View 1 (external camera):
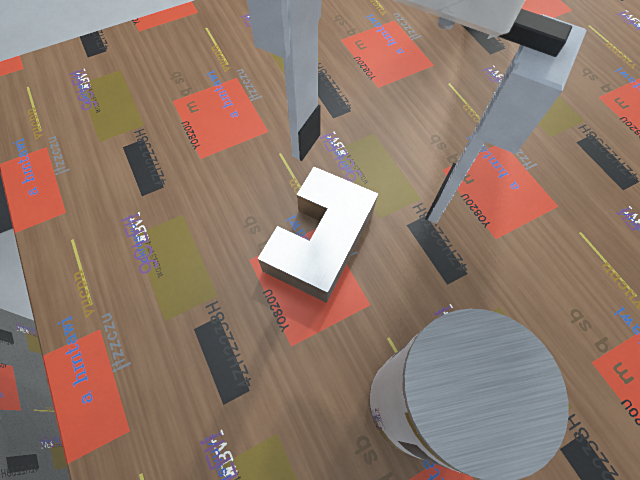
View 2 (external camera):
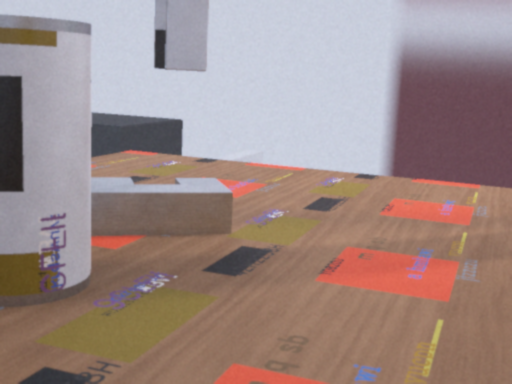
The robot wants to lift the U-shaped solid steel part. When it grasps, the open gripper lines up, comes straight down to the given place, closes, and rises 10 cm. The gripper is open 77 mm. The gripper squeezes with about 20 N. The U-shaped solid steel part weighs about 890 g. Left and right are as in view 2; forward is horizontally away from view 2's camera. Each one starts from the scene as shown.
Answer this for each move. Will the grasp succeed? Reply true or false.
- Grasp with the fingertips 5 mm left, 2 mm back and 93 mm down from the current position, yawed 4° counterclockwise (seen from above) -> true
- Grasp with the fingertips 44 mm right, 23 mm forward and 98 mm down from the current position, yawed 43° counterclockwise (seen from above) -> false
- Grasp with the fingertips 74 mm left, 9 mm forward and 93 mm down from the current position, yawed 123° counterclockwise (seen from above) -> false
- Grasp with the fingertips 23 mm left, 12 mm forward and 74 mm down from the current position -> false
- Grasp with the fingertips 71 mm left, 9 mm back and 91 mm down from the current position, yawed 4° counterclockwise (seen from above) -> false
